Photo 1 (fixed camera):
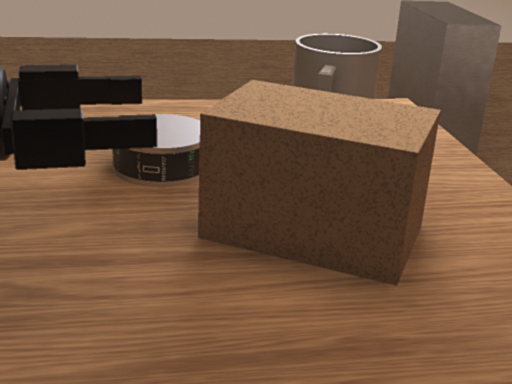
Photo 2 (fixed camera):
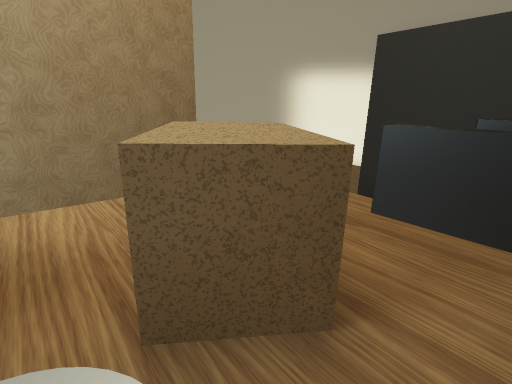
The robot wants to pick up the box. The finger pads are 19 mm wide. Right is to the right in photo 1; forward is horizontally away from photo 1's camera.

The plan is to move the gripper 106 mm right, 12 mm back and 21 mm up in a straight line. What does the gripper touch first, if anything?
Nothing
